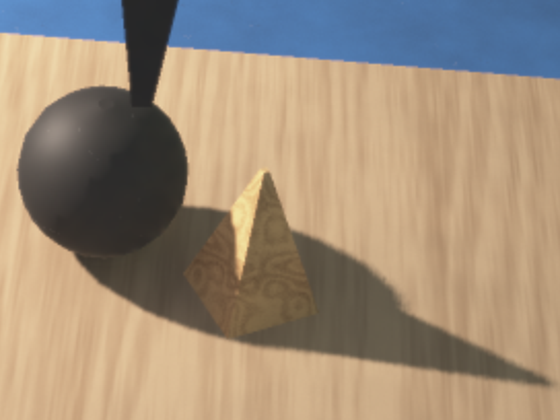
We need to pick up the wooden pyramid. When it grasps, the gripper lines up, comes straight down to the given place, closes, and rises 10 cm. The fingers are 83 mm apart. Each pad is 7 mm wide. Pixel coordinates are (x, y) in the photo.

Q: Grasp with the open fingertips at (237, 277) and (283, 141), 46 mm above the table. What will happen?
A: It's held firmly, and lifts cleanly.
